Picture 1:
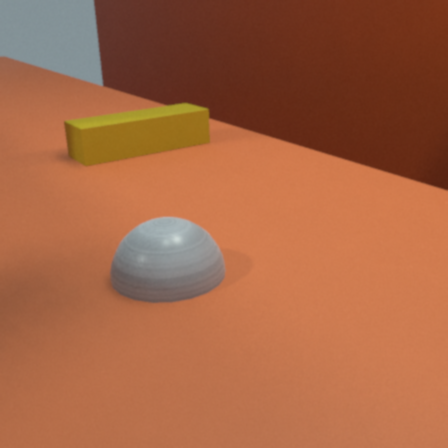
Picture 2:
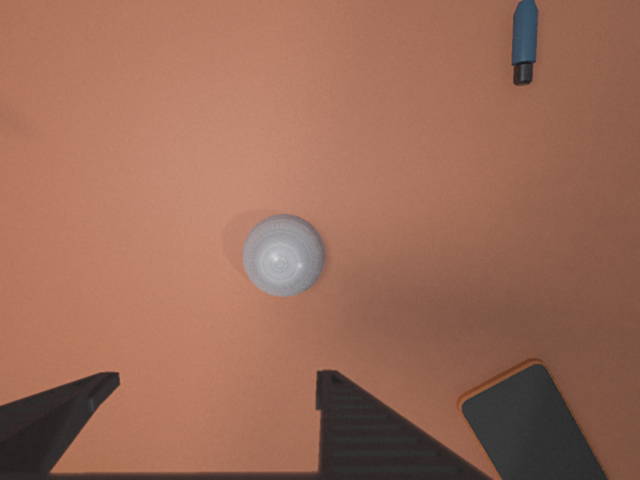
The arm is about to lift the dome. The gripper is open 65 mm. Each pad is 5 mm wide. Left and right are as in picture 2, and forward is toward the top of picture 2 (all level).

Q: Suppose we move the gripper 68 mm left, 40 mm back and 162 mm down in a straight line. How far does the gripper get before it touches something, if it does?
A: All the way
